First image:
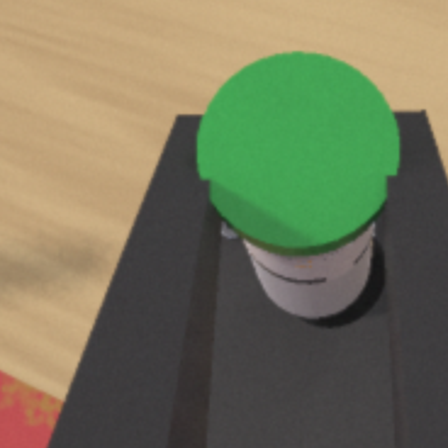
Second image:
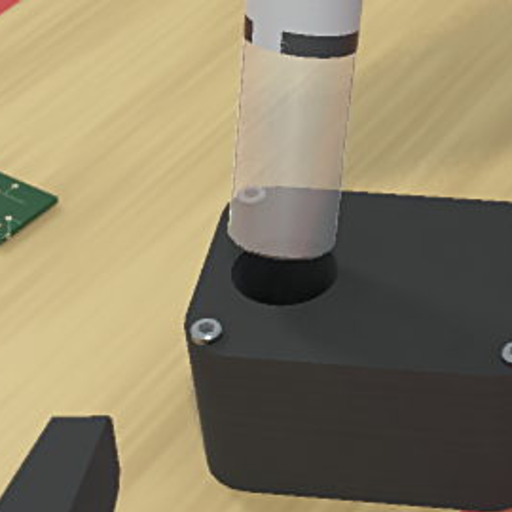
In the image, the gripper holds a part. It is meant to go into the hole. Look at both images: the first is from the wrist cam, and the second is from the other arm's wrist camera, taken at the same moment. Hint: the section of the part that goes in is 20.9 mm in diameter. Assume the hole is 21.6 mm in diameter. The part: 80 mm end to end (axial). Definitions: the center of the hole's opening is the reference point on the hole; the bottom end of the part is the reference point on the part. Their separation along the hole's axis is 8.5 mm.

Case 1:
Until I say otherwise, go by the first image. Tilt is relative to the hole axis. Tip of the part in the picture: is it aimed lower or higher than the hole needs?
higher

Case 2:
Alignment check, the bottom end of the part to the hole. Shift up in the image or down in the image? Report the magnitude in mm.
0 mm

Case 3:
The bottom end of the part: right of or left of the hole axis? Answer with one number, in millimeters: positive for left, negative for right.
1

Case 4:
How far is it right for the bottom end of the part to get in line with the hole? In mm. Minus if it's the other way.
1

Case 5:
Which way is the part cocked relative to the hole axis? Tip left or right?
left

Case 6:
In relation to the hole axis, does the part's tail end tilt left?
no
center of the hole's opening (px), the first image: (332, 273)
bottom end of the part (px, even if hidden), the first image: (313, 262)
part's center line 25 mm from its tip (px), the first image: (309, 236)
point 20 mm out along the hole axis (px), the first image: (298, 242)
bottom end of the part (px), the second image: (281, 240)
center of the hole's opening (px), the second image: (284, 270)
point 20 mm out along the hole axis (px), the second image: (276, 189)
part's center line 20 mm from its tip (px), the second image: (290, 142)
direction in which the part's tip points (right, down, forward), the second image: [-0.14, 0.86, 0.49]
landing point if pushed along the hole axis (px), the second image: (284, 274)
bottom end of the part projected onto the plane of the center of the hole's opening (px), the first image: (327, 275)

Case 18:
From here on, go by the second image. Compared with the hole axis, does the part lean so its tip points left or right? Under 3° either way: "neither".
left

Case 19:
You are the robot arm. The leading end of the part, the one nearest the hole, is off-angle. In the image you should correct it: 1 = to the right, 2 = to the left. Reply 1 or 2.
1
